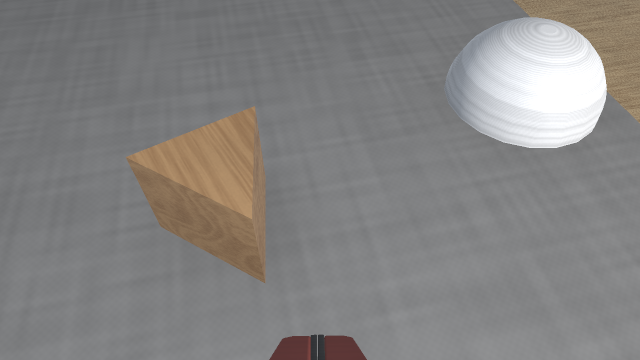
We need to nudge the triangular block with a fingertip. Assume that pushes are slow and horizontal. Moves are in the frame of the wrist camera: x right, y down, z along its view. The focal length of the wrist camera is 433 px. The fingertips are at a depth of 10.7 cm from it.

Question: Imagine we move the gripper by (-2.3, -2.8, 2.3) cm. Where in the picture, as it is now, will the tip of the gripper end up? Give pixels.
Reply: (242, 221)

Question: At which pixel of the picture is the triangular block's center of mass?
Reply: (221, 194)

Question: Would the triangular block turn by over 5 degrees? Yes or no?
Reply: No

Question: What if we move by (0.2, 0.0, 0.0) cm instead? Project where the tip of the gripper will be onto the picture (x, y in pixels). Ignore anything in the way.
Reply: (324, 342)

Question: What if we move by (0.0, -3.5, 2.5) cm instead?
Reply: (317, 195)
